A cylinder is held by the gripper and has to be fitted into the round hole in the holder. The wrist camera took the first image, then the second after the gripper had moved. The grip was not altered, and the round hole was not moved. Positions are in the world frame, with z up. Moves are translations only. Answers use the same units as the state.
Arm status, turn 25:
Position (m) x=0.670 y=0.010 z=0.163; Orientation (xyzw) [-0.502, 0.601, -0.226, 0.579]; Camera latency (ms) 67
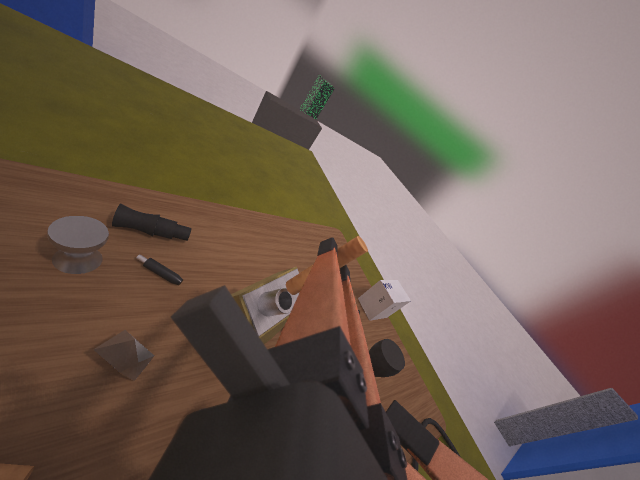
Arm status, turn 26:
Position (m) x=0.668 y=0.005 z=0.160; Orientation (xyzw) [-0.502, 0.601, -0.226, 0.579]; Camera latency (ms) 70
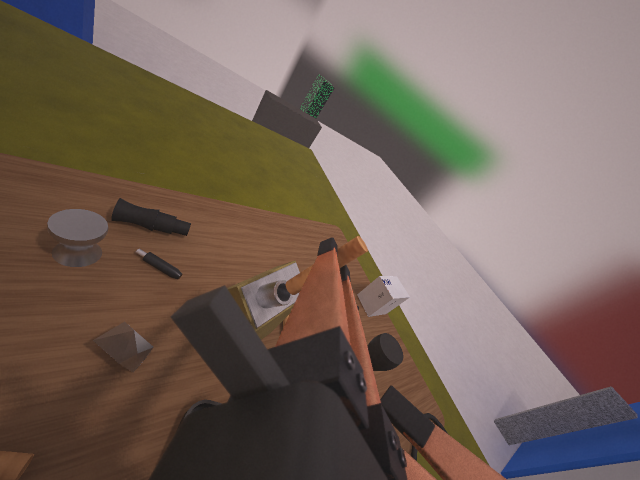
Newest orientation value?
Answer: [-0.502, 0.601, -0.226, 0.579]
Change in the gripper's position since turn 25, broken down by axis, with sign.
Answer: x=-0.002 y=-0.005 z=-0.003
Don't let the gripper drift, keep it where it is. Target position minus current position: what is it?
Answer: x=0.000 y=0.000 z=0.000
